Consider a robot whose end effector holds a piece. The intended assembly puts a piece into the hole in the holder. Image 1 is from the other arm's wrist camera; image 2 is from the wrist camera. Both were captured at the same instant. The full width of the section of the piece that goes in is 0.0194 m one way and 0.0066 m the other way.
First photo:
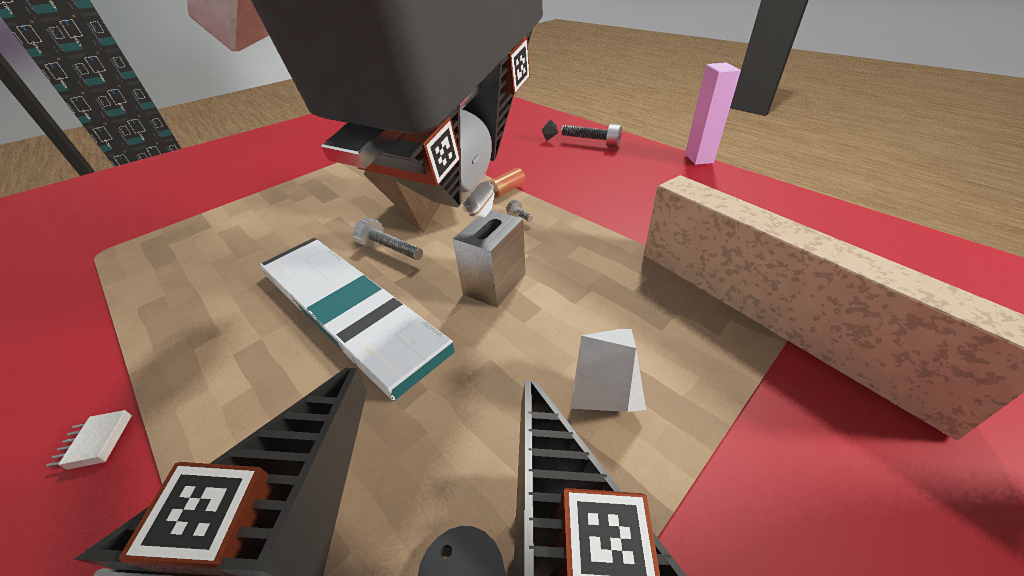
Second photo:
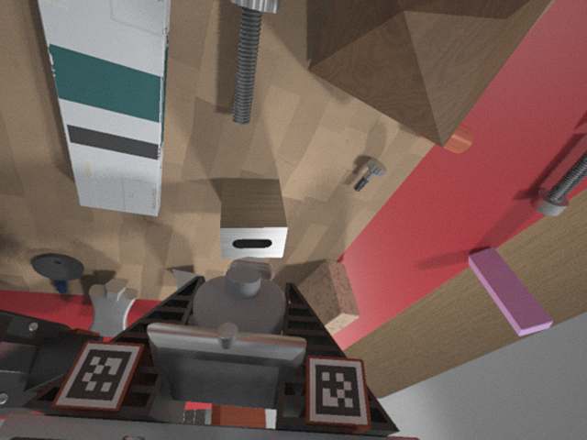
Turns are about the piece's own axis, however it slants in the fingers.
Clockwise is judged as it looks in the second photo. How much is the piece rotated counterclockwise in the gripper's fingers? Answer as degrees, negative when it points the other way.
-3
